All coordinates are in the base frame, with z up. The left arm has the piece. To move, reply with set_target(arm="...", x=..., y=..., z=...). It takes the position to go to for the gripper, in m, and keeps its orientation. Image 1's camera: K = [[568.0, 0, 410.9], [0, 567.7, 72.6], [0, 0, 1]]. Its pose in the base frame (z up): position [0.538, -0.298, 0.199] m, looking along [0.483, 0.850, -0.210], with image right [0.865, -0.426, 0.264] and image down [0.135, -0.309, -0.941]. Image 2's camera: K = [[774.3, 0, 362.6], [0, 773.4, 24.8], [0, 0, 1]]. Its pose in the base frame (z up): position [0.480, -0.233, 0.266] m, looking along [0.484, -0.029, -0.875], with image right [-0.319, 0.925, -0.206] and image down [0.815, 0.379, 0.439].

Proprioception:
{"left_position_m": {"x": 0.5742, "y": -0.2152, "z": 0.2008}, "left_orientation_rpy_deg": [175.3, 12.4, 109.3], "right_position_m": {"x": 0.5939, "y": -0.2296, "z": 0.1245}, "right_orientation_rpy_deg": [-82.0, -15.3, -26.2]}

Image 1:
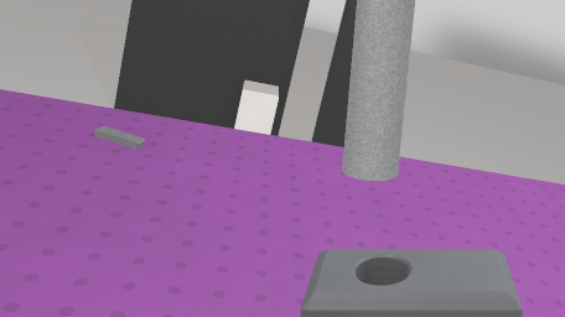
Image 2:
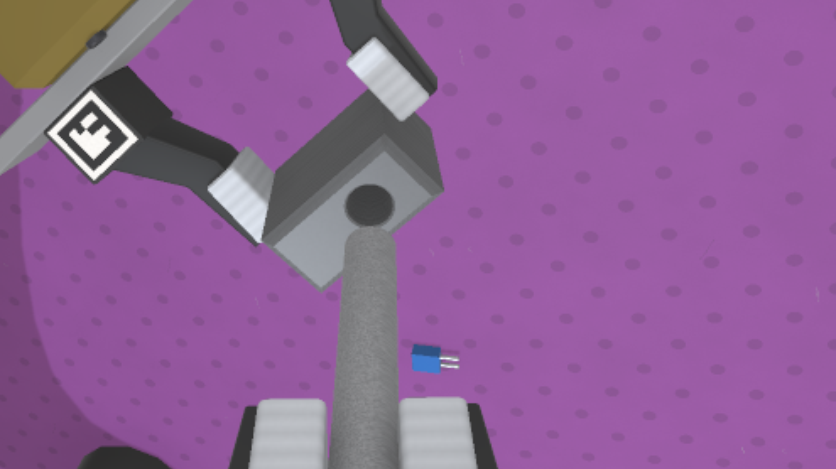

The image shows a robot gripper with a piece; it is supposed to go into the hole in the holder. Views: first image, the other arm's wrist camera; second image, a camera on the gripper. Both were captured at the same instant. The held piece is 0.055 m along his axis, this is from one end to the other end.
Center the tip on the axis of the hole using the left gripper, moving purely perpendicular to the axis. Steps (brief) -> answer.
Now at {"x": 0.5742, "y": -0.2152, "z": 0.2008}
Move by {"x": 0.0024, "y": 0.0011, "z": 0.0004}
x: 0.5742 + 0.0024 = 0.5766
y: -0.2152 + 0.0011 = -0.2141
z: 0.2008 + 0.0004 = 0.2012
So: set_target(arm="left", x=0.5766, y=-0.2141, z=0.2012)
